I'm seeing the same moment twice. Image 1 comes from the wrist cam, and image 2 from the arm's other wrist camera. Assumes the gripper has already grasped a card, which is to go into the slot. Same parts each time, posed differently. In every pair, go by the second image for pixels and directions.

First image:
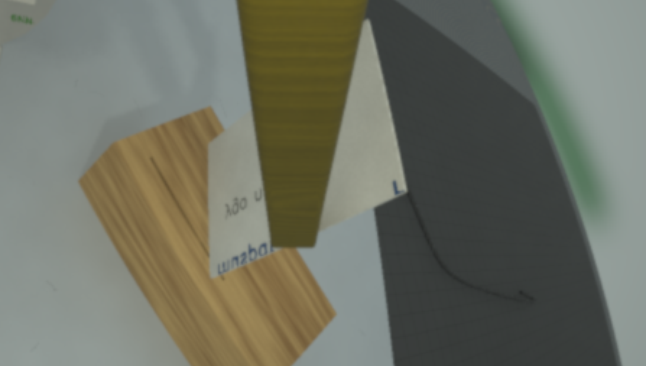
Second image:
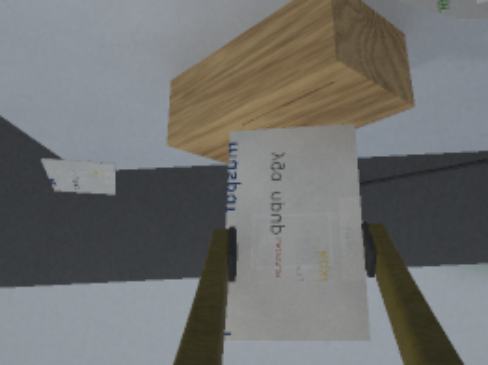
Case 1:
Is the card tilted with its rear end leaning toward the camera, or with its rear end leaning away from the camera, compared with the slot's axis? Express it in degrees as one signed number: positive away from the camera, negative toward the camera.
-2
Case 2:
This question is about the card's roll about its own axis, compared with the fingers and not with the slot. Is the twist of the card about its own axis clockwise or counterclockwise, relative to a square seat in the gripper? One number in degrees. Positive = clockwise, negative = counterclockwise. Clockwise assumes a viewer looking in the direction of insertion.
-8
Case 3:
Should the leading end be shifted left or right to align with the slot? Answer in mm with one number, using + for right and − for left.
-2.9
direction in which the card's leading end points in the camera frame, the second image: [0.01, -0.91, 0.40]

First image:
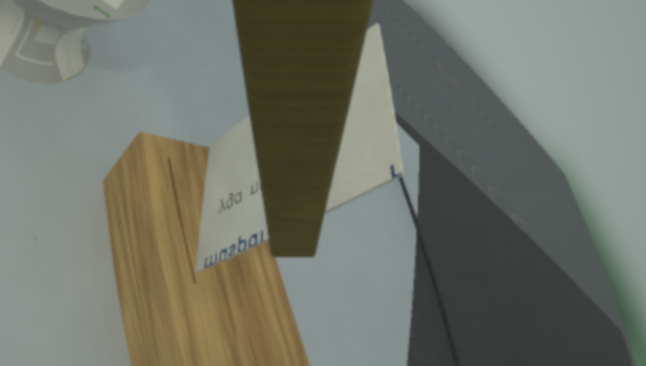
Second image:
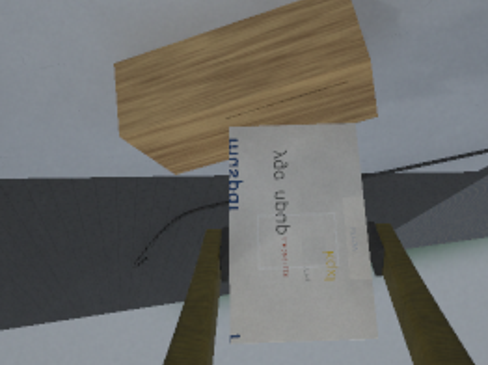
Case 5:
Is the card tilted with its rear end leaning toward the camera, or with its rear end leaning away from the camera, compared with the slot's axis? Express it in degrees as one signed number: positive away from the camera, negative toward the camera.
2
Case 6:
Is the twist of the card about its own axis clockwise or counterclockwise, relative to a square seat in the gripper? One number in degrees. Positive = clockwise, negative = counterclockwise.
0
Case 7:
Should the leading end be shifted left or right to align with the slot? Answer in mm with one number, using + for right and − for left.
-0.5
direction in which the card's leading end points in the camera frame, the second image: [-0.03, -0.94, 0.35]

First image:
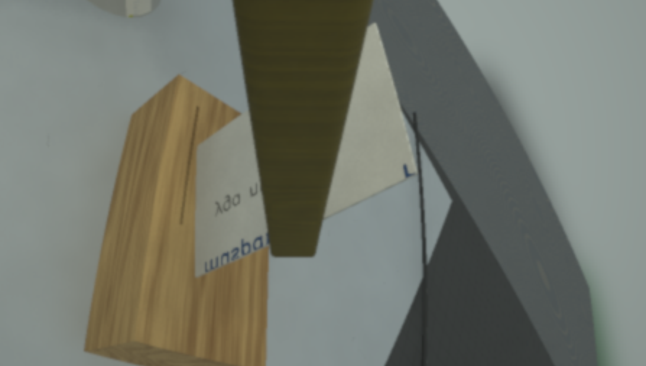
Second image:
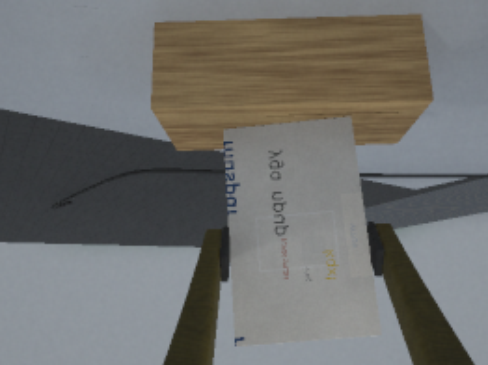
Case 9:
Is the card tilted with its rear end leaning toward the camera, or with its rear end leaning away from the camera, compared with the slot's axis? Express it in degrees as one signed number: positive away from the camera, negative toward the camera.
0
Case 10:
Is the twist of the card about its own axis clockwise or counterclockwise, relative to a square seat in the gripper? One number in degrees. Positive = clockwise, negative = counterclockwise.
-4
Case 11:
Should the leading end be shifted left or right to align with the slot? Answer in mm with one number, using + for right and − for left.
19.3
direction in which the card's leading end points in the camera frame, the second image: [-0.08, -0.95, 0.29]
